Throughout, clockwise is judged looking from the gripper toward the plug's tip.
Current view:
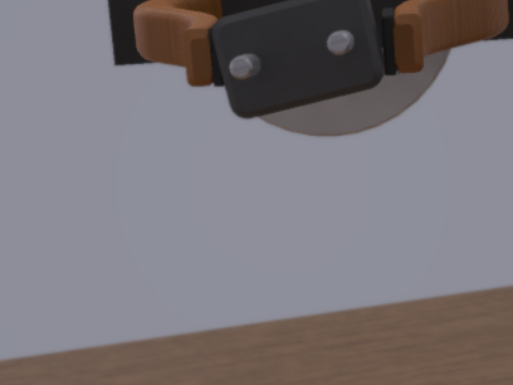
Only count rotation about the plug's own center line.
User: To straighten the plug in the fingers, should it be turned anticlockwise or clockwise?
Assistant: Anticlockwise

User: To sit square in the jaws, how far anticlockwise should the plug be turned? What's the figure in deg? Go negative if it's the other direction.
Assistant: +10
